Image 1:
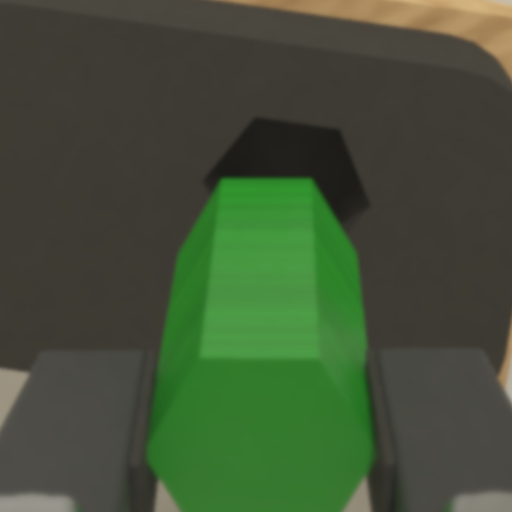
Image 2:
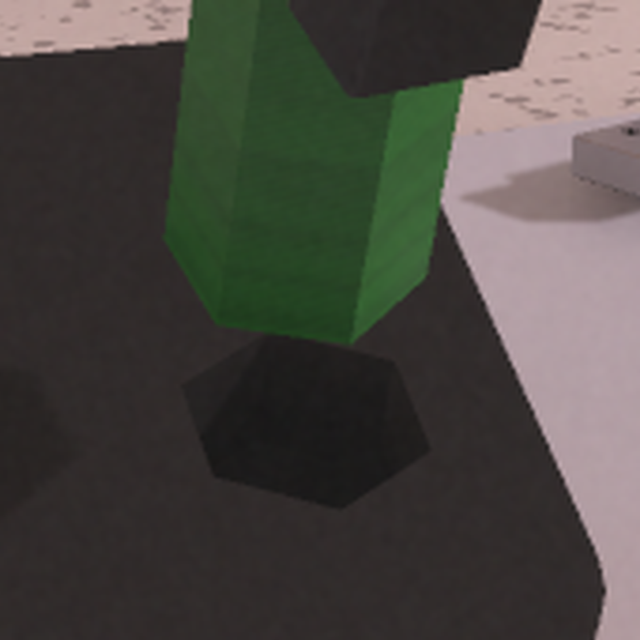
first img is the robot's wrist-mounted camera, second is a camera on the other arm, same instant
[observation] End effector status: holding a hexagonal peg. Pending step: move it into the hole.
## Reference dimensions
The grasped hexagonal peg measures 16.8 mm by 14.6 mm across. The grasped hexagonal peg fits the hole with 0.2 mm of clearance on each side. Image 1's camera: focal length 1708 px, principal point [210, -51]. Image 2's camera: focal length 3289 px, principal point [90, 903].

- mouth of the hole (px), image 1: [286, 193]
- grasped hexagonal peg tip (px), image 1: [267, 253]
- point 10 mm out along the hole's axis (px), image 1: [286, 226]
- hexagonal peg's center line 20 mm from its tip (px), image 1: [264, 338]
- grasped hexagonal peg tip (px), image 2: [294, 258]
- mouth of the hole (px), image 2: [305, 417]
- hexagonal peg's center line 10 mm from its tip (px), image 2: [314, 133]
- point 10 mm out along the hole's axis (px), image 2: [324, 304]
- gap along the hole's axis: 12.8 mm
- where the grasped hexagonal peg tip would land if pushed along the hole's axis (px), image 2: [271, 405]
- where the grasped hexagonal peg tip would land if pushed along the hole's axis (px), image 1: [268, 208]

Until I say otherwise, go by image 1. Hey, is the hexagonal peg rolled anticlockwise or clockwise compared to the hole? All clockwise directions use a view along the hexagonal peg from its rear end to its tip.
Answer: anticlockwise

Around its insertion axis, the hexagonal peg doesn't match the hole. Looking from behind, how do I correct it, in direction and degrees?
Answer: Clockwise by 9°

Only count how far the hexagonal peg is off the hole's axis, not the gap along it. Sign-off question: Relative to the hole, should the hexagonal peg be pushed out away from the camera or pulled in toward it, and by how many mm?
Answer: In toward the camera, 1.7 mm

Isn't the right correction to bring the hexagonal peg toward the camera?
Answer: Yes

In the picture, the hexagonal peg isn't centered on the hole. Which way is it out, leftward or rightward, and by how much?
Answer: Leftward, 1.8 mm

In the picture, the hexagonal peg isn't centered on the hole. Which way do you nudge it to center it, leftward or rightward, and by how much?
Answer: Rightward, 1.8 mm

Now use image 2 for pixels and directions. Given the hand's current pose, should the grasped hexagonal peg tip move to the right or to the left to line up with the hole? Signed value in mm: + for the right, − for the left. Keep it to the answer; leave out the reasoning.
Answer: 2.4

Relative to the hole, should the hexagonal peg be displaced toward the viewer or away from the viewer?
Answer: Toward the viewer
